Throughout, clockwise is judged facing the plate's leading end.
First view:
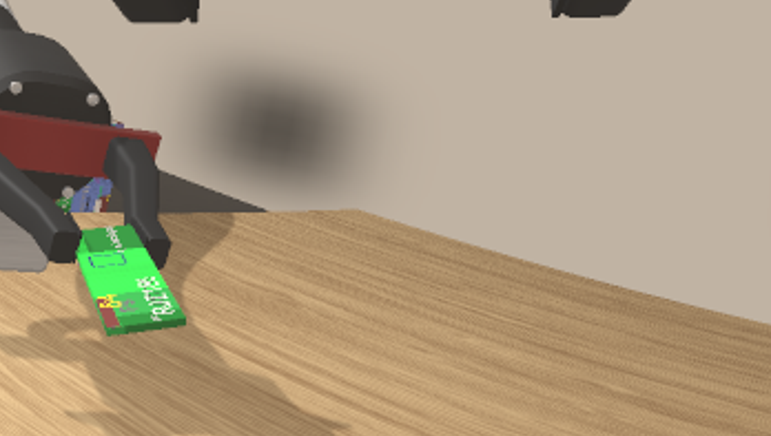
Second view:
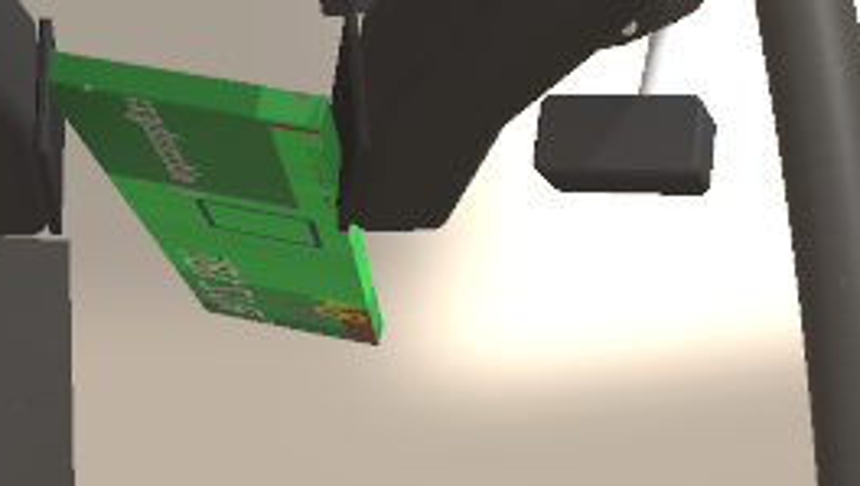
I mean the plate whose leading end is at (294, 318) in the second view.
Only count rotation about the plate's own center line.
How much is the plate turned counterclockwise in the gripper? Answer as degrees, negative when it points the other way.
15
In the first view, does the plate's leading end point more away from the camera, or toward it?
Toward
